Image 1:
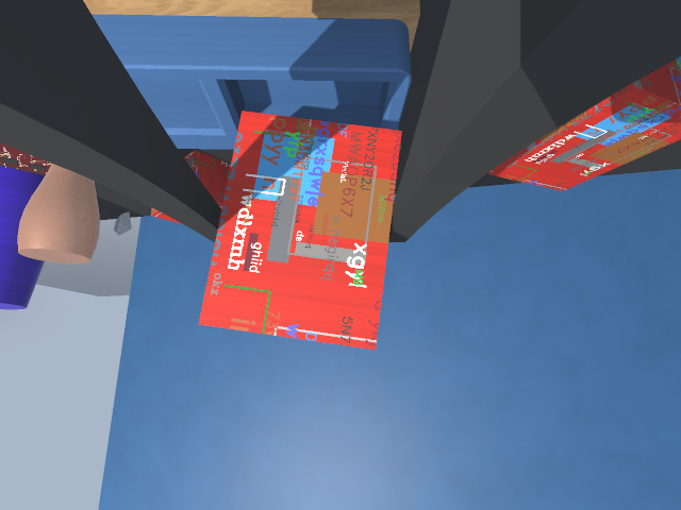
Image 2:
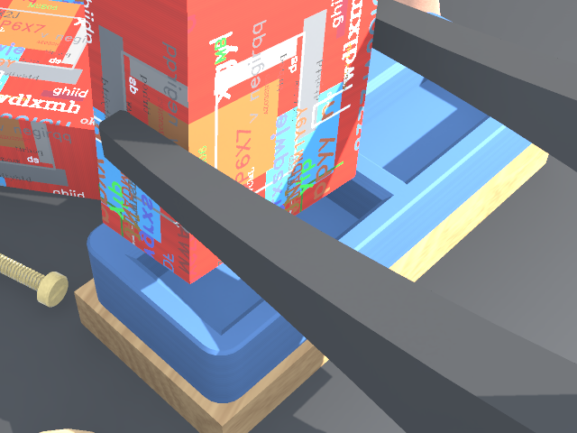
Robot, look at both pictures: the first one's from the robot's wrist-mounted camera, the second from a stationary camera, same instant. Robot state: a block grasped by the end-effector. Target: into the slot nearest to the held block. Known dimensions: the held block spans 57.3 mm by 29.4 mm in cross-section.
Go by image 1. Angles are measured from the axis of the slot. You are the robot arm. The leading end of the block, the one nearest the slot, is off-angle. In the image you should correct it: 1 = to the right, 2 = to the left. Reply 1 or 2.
2

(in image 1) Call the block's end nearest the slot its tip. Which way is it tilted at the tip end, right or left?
right

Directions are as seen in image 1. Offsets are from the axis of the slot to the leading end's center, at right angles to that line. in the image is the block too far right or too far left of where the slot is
too far right

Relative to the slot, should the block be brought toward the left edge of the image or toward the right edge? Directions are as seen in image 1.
It should be brought toward the left edge.

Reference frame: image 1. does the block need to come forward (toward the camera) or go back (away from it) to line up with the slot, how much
forward, 4.4 mm

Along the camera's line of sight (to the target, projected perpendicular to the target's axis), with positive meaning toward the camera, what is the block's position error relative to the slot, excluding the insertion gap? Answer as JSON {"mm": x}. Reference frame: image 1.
{"mm": -4.4}

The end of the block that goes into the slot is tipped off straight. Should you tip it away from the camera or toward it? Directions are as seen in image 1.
away
